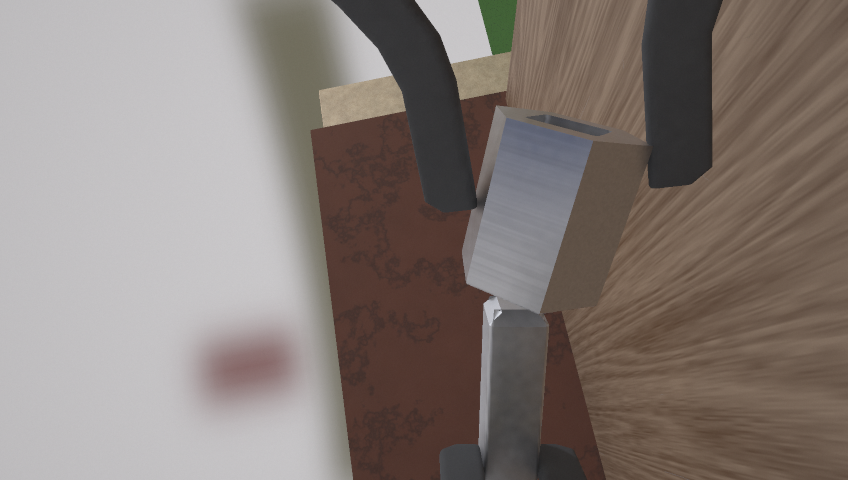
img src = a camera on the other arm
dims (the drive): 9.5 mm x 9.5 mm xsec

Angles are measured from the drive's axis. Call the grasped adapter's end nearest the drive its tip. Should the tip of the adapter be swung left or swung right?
It should be swung right.
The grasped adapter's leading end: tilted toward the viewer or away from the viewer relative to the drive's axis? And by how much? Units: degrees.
3 deg away
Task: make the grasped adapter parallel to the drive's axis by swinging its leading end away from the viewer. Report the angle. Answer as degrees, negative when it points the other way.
-3
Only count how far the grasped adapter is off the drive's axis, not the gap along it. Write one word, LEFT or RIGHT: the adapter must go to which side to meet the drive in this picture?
LEFT
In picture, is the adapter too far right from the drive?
Yes
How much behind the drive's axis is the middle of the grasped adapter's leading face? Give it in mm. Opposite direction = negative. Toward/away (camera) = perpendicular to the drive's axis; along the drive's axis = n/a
-4.5
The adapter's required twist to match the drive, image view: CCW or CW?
CCW
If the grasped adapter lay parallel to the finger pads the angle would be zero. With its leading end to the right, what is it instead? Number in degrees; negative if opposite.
-22
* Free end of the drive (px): (515, 302)
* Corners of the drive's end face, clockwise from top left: (489, 293), (534, 293), (544, 312), (494, 312)
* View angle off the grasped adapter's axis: 67 deg
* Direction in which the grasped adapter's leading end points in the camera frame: [-0.19, 0.91, 0.37]
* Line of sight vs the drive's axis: 67 deg
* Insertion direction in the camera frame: [0.00, 0.96, 0.29]
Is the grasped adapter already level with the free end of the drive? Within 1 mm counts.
No
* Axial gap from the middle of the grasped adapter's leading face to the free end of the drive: 6.0 mm
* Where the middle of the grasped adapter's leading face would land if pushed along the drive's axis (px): (522, 314)
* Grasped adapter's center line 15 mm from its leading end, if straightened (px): (530, 181)
